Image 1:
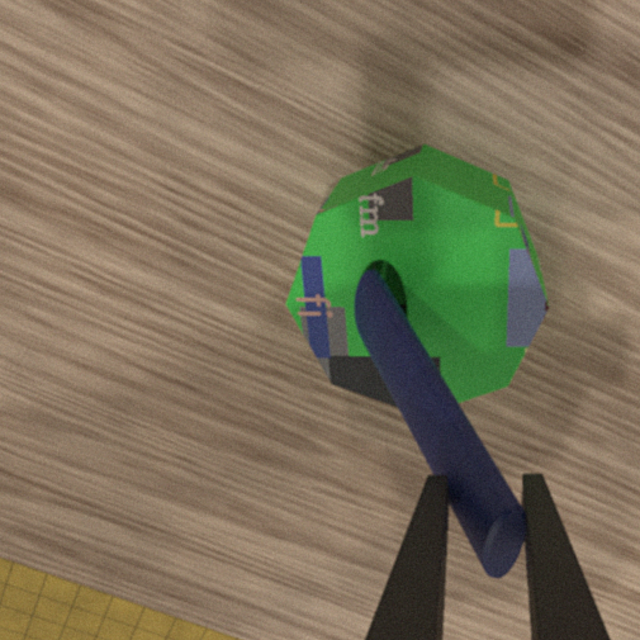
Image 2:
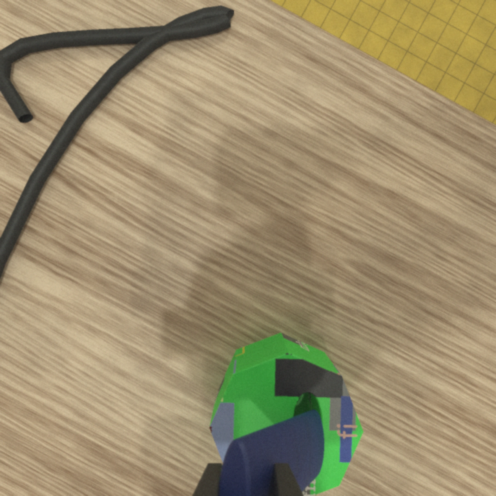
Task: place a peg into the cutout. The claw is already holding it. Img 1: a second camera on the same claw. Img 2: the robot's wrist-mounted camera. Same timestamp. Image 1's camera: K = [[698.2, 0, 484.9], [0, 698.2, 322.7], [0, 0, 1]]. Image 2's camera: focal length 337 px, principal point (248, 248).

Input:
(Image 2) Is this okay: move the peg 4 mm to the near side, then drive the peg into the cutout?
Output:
No. Swing the peg's rear end 19° right and 27° to the far side, pivoting on its tip. Then make that move, and slide it straight in.
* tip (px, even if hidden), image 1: (370, 307)
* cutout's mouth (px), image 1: (382, 313)
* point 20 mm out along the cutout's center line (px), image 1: (370, 356)
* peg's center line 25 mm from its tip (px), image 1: (415, 387)
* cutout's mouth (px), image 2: (307, 426)
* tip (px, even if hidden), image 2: (314, 442)
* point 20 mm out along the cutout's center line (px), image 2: (318, 458)
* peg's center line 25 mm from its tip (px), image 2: (291, 457)
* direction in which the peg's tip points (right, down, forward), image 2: [0.45, 0.30, 0.84]
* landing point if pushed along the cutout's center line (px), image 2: (311, 435)
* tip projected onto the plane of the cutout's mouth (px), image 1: (373, 298)
